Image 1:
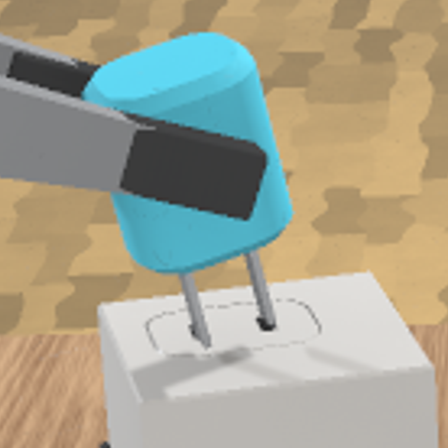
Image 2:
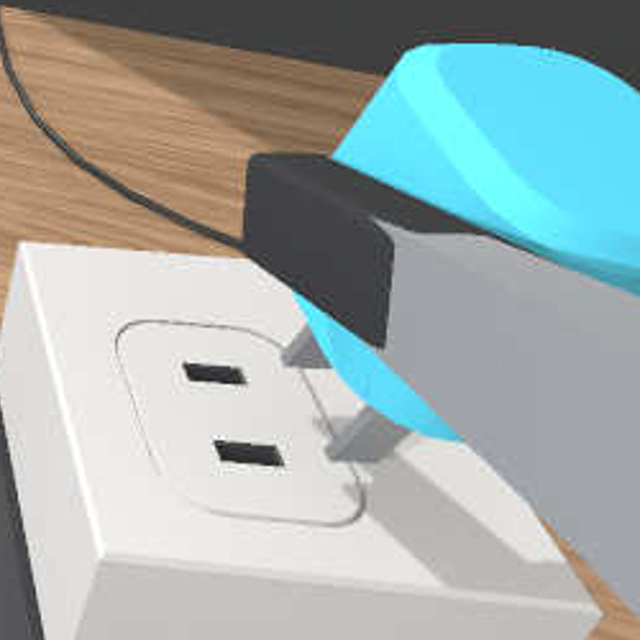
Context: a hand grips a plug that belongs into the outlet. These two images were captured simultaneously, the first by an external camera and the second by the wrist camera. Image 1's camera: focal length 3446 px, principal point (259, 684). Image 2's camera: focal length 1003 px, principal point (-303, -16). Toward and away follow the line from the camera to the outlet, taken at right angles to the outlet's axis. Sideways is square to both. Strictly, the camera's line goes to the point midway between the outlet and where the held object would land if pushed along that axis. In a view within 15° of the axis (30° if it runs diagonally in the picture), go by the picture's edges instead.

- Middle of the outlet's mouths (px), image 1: (232, 327)
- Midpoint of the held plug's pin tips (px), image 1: (236, 330)
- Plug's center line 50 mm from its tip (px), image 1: (169, 83)
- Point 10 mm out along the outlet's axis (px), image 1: (229, 276)
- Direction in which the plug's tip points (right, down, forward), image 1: [0.23, 0.82, 0.53]
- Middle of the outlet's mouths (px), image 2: (230, 412)
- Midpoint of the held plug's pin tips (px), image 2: (325, 409)
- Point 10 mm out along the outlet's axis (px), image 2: (250, 359)
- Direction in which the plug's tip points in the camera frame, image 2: [-0.07, 0.77, 0.63]
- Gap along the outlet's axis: 3.3 mm
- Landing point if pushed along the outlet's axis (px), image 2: (318, 426)
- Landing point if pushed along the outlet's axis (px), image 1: (237, 347)

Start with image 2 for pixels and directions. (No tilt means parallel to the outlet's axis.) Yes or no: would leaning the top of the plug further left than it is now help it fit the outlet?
yes

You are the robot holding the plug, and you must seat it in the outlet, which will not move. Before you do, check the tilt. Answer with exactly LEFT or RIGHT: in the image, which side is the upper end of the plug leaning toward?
RIGHT

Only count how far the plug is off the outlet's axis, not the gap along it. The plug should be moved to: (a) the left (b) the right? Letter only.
a

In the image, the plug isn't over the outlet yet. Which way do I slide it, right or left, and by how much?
Left, 9.4 mm

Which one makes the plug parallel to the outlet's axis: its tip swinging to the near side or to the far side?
Near side

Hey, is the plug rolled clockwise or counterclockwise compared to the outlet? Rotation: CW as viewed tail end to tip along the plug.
Counterclockwise

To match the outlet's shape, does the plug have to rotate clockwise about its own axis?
Yes

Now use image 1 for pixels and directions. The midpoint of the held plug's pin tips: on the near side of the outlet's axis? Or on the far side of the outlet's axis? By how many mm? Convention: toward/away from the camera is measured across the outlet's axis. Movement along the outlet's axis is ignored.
Near side, 10.7 mm

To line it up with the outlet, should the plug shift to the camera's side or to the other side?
the other side

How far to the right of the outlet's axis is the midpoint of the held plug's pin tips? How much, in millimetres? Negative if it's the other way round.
+0.6
